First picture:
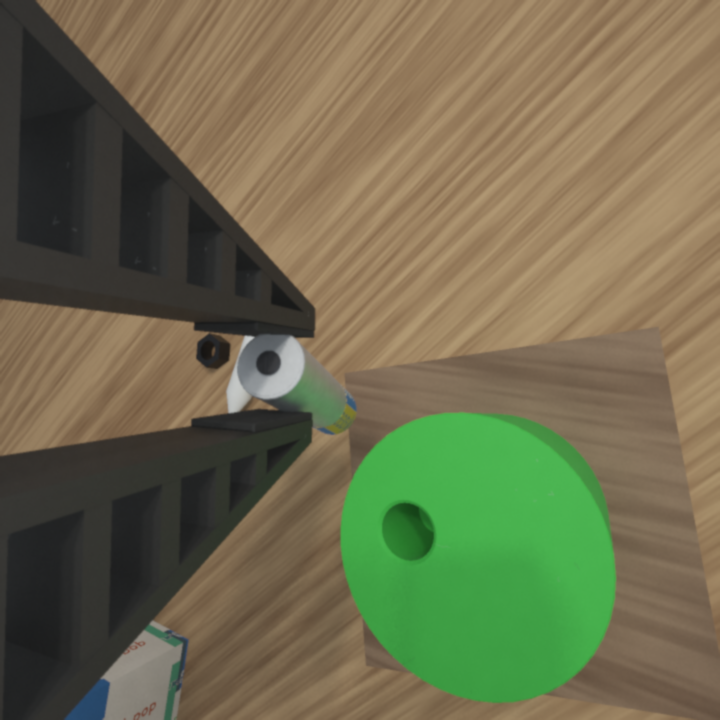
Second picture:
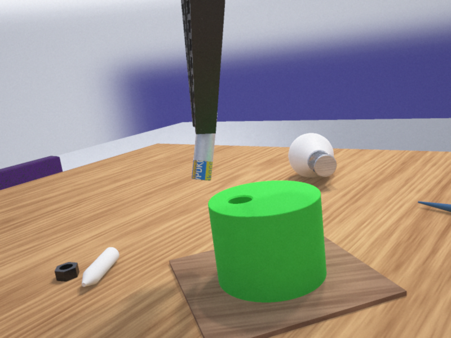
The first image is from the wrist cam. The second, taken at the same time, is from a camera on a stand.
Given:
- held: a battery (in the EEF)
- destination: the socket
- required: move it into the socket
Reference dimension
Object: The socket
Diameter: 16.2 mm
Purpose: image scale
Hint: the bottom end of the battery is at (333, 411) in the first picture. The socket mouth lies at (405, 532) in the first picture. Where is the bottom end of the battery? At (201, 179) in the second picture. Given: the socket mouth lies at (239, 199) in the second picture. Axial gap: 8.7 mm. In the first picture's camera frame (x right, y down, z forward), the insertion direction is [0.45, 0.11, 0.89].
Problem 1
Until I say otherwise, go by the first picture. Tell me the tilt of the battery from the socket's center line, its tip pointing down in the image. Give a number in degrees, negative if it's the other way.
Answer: 6
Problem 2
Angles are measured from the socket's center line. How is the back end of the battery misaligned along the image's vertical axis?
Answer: Tilted up
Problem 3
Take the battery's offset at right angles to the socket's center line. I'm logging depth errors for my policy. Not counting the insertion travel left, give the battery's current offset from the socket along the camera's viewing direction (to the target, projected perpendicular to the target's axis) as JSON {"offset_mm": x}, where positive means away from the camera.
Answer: {"offset_mm": 10.0}
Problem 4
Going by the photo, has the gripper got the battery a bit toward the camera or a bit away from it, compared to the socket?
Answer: A bit away from the camera, 10.0 mm.
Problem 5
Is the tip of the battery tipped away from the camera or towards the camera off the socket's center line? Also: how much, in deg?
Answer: 17° away
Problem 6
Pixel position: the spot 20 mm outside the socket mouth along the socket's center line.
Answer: (376, 549)
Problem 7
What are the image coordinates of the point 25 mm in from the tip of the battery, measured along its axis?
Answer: (308, 392)
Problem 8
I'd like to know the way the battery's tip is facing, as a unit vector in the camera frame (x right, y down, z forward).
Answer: [0.20, 0.29, 0.94]
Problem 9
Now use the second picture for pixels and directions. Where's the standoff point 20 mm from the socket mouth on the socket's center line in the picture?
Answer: (236, 170)
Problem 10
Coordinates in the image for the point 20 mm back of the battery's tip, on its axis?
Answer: (203, 152)
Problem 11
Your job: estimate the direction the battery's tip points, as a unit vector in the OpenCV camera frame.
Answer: [-0.10, 1.00, 0.02]
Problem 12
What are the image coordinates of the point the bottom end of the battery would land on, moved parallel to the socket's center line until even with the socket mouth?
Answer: (202, 191)
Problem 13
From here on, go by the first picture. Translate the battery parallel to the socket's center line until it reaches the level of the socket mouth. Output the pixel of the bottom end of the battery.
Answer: (347, 411)
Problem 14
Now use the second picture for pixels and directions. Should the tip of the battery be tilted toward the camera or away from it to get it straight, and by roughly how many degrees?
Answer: Away from the camera, 13°
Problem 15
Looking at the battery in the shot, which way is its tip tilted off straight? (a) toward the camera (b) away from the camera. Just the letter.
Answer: a
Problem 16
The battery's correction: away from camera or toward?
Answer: Toward the camera.
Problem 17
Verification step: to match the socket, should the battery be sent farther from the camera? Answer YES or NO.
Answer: NO
